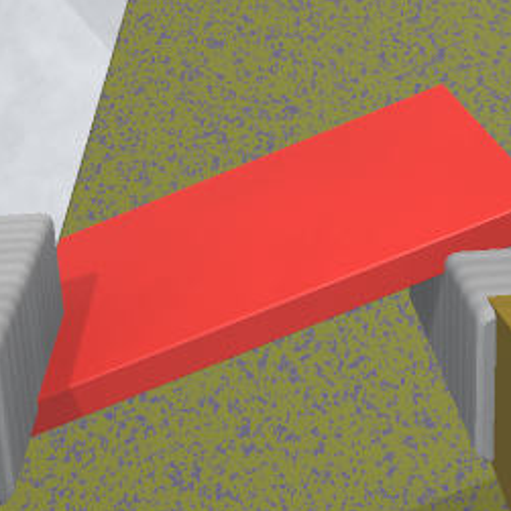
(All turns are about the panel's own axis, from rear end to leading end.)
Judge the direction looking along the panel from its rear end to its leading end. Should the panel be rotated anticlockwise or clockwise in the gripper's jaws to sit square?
clockwise
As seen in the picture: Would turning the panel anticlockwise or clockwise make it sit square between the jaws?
clockwise
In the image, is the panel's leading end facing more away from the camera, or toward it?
away
